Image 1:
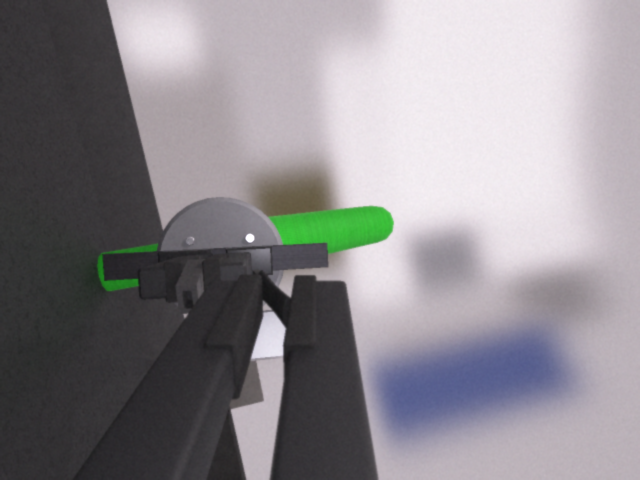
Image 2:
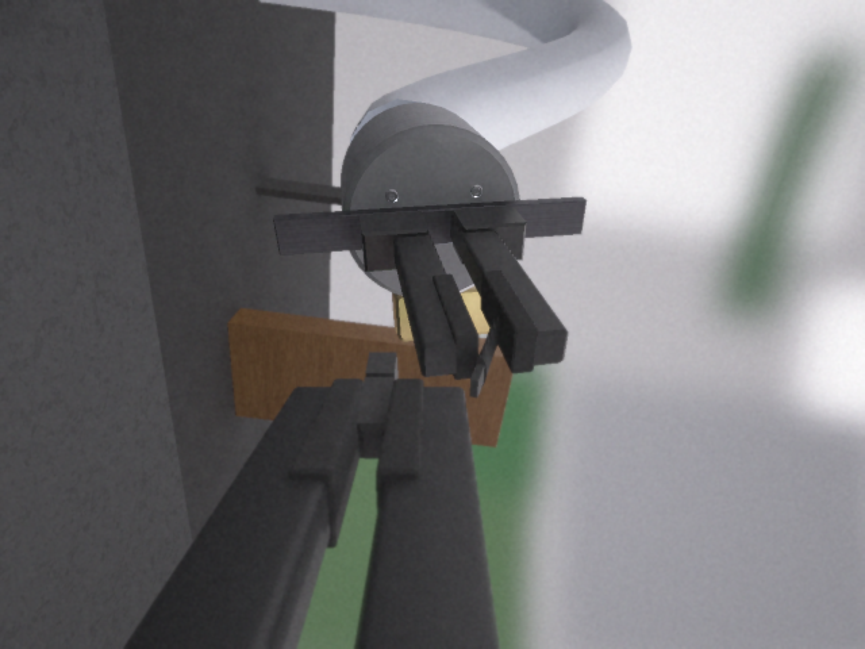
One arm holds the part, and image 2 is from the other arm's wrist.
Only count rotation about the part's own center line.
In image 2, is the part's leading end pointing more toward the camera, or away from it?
toward
